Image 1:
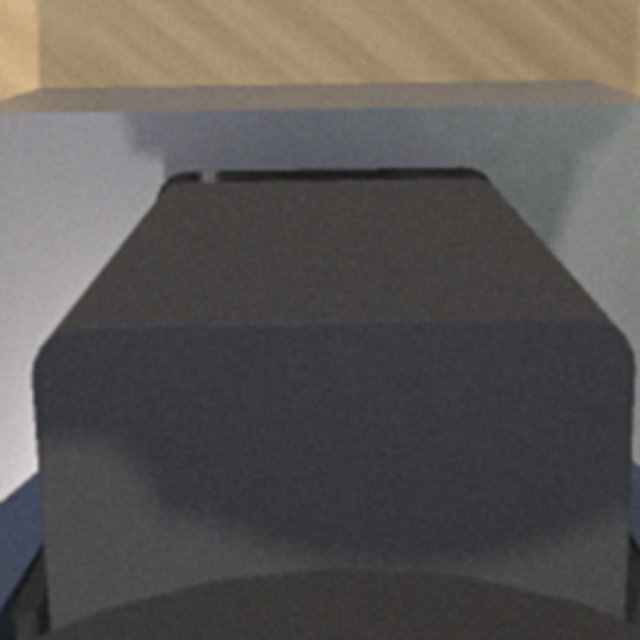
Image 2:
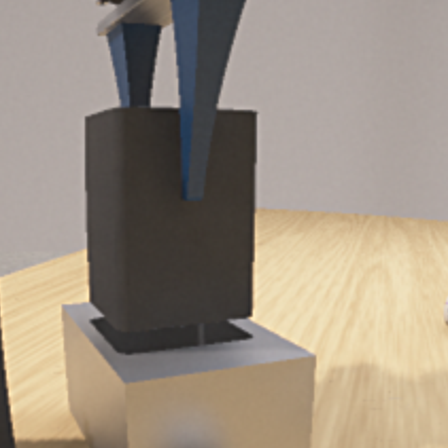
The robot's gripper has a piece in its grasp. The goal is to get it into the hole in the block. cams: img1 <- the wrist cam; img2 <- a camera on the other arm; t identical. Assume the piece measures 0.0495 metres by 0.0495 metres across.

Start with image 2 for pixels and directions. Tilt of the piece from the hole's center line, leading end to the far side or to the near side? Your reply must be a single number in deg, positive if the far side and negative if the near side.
0
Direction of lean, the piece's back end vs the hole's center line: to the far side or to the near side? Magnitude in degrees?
0 deg
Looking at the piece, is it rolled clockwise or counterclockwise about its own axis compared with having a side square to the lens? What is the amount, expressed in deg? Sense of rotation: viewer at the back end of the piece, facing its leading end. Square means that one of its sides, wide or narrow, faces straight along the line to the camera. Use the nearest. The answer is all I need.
19 deg counterclockwise
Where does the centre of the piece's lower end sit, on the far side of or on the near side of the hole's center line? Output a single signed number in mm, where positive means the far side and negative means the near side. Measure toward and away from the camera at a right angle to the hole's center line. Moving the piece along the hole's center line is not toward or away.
-0.4
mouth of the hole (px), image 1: (329, 333)
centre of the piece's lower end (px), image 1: (331, 349)
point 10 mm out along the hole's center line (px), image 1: (329, 353)
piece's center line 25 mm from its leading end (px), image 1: (333, 409)
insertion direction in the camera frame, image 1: [-0.02, -0.21, 0.98]
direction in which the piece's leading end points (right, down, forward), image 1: [-0.02, -0.22, 0.98]
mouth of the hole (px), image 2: (167, 327)
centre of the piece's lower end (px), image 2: (166, 308)
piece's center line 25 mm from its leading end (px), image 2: (166, 241)
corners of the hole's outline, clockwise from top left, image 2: (86, 318), (203, 306), (258, 338), (120, 356)
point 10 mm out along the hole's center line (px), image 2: (166, 301)
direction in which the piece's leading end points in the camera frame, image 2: [-0.02, 0.95, 0.32]
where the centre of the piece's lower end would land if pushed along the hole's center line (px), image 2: (167, 328)
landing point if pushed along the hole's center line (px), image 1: (331, 334)
